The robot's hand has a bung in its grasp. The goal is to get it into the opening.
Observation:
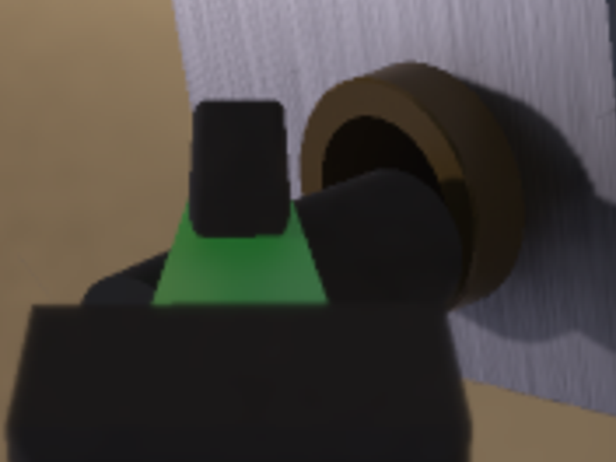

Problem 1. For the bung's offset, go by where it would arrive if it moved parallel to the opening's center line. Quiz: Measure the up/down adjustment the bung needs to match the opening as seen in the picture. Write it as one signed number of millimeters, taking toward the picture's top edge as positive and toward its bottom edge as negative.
+4.4 mm
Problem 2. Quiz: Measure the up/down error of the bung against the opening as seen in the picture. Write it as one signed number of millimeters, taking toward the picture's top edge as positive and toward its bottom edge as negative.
-4.4 mm
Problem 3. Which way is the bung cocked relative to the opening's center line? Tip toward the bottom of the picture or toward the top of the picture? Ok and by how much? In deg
4° up
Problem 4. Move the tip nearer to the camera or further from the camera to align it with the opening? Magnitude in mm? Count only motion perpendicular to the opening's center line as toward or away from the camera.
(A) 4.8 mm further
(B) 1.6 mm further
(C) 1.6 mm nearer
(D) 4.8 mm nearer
A
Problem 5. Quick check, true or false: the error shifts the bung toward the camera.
True
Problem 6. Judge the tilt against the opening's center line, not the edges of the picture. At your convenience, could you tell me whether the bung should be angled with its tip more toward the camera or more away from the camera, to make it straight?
Toward
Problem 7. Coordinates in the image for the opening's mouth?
(382, 203)
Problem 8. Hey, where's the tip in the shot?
(402, 240)
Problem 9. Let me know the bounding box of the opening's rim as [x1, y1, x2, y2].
[321, 116, 447, 289]
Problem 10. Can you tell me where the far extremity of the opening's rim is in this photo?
(331, 225)
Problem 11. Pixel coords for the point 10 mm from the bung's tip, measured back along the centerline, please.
(339, 274)
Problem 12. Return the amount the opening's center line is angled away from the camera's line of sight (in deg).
50
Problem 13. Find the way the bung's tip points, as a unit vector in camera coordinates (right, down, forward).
[0.70, -0.37, 0.61]
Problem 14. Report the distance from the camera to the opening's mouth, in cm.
18.0 cm
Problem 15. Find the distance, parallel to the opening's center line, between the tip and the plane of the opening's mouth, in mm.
3.3 mm
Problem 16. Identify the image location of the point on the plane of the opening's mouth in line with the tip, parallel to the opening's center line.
(424, 231)
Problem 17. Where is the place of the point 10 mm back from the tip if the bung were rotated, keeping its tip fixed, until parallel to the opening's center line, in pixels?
(331, 269)
